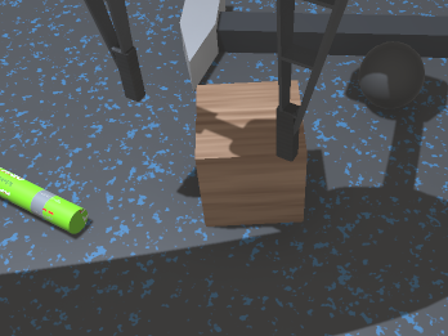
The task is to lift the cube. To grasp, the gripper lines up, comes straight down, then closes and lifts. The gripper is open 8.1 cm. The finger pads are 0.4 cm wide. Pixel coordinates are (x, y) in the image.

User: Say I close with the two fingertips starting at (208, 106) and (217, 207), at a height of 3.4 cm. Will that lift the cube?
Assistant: Yes.
